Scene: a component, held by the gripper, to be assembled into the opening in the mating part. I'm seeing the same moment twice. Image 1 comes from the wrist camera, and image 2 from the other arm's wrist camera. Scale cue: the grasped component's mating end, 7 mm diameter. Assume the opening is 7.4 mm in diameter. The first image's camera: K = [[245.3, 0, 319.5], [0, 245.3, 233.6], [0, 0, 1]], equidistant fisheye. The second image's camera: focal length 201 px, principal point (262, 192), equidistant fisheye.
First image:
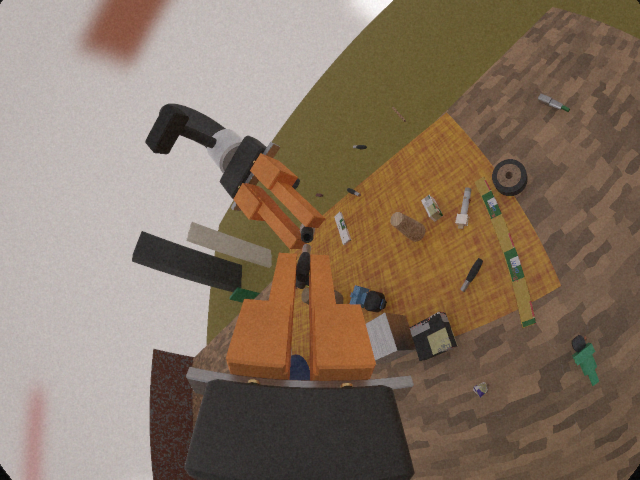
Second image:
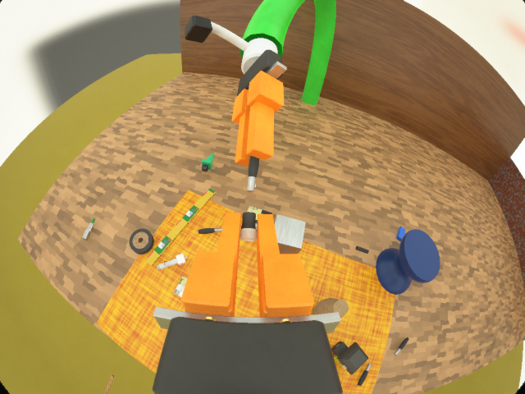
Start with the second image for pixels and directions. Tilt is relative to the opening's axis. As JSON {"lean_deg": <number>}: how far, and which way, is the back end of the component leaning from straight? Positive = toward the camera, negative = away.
{"lean_deg": 2.5}
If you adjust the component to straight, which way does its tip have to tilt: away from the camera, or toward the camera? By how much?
Toward the camera, 2.5 degrees
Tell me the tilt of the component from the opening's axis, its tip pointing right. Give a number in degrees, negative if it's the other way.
-4.9
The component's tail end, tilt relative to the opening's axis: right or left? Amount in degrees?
right, 4.9 deg
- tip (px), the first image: (307, 247)
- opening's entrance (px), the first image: (307, 237)
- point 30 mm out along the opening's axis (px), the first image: (307, 252)
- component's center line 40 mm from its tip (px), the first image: (301, 275)
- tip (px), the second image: (250, 191)
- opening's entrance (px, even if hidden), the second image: (249, 213)
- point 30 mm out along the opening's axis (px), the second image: (250, 181)
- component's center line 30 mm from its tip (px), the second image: (254, 161)
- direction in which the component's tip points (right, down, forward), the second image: [-0.11, 0.95, -0.28]
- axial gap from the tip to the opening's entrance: 20.2 mm
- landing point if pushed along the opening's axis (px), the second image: (249, 213)
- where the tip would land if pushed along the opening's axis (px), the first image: (307, 237)
